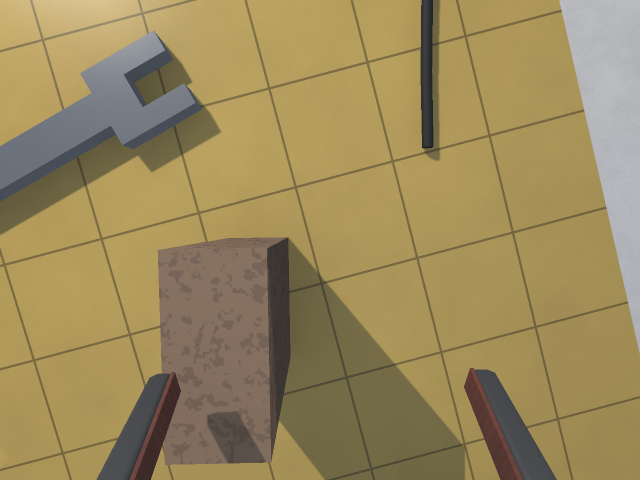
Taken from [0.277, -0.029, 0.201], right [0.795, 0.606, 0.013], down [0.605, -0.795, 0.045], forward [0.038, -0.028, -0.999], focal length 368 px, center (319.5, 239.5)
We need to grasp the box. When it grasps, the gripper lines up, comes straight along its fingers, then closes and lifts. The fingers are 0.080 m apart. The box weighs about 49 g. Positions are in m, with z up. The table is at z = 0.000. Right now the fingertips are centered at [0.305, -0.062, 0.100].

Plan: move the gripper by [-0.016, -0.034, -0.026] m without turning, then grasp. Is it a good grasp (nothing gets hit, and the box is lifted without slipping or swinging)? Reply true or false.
true
